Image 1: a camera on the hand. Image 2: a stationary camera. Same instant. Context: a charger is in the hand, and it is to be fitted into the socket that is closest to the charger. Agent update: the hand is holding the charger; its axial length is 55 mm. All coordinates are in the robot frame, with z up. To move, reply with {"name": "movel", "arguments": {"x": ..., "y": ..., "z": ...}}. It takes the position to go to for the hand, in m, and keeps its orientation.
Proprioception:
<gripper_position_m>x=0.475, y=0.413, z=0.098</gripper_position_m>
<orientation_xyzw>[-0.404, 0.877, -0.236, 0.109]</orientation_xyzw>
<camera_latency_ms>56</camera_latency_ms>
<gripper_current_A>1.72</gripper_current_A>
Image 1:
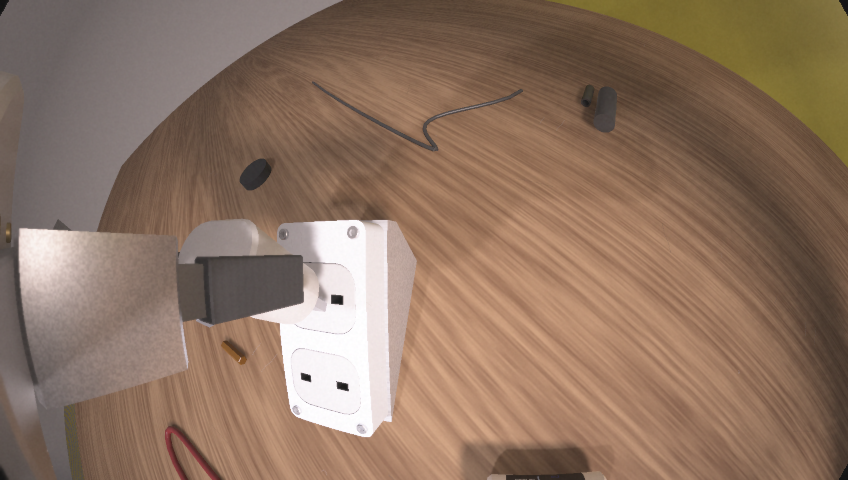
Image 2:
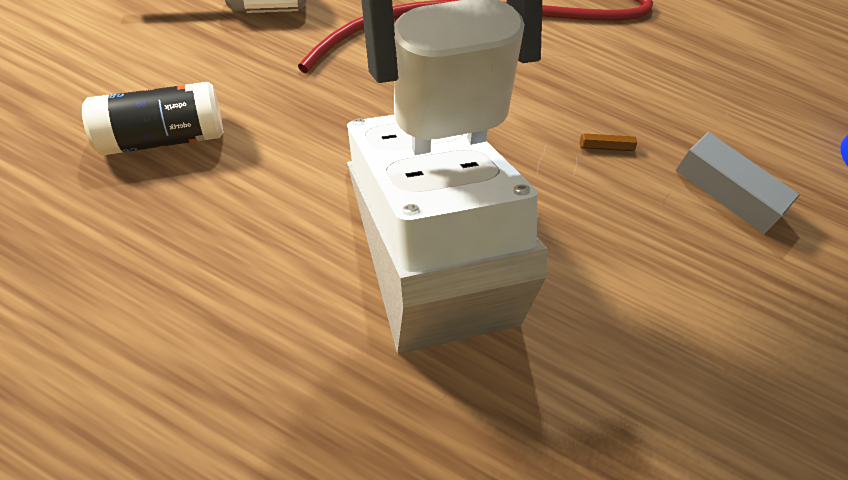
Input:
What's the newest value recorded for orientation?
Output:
[-0.404, 0.877, -0.236, 0.109]

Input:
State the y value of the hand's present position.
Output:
0.413

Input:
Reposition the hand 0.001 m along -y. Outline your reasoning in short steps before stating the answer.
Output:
Now at x=0.475, y=0.413, z=0.098
Move by x=0.000, y=-0.001, z=0.000
x: 0.475 + 0.000 = 0.475
y: 0.413 - 0.001 = 0.412
z: 0.098 + 0.000 = 0.098
So: {"name": "movel", "arguments": {"x": 0.475, "y": 0.412, "z": 0.098}}
